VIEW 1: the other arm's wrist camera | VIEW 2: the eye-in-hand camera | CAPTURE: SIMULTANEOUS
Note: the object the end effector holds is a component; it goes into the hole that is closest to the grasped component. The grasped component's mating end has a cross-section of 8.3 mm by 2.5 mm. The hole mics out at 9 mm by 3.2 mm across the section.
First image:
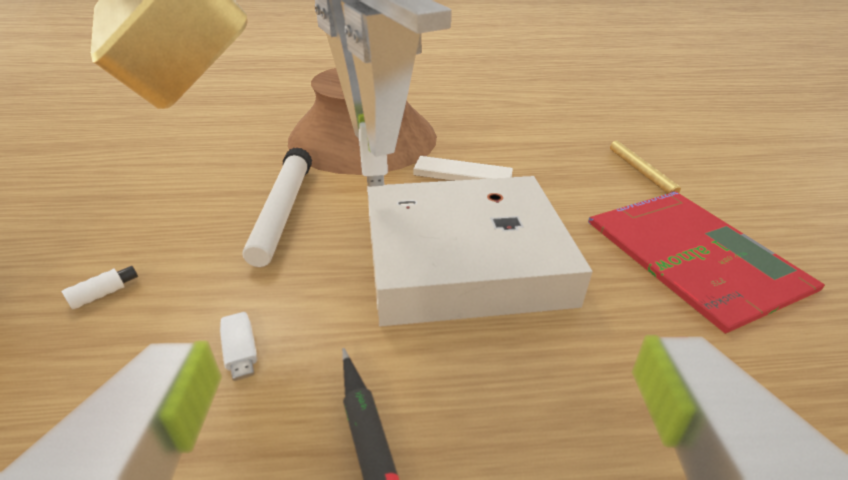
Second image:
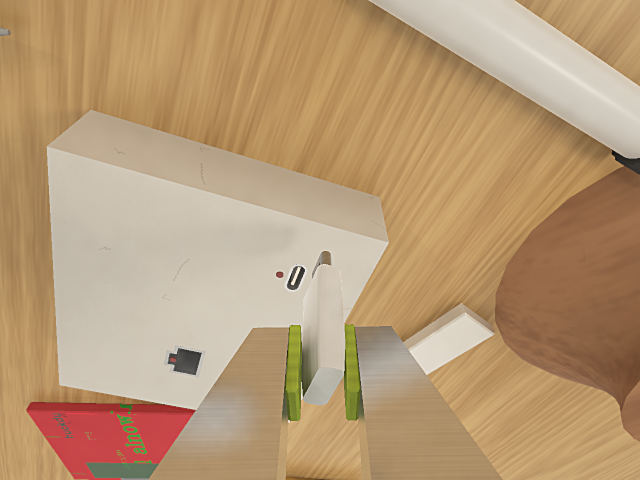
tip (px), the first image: (375, 185)
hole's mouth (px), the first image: (407, 202)
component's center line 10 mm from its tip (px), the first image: (374, 167)
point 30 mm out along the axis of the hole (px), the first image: (406, 149)
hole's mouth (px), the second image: (295, 278)
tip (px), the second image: (321, 264)
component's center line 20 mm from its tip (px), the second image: (322, 330)
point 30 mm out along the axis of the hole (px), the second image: (288, 373)
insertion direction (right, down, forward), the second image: [0.00, -0.61, 0.80]
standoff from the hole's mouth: 10 mm
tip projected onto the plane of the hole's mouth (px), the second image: (321, 237)
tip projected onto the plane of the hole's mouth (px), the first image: (376, 202)
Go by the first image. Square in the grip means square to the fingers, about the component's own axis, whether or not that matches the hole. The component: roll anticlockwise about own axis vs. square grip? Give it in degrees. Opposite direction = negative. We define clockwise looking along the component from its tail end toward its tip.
-19.5
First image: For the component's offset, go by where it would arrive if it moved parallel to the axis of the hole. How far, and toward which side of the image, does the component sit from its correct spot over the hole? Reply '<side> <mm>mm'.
left 15mm
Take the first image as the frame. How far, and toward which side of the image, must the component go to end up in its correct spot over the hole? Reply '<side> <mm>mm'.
right 15mm
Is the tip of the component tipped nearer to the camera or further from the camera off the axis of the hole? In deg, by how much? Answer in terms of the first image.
0.1 deg further
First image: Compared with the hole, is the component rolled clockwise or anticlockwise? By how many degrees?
0.0 deg
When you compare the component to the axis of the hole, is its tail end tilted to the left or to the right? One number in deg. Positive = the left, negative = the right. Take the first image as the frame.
+1.3
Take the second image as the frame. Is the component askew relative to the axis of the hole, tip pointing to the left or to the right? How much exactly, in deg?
0.4 deg left
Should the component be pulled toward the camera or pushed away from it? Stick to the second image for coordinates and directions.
pushed
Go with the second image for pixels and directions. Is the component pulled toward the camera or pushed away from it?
pulled
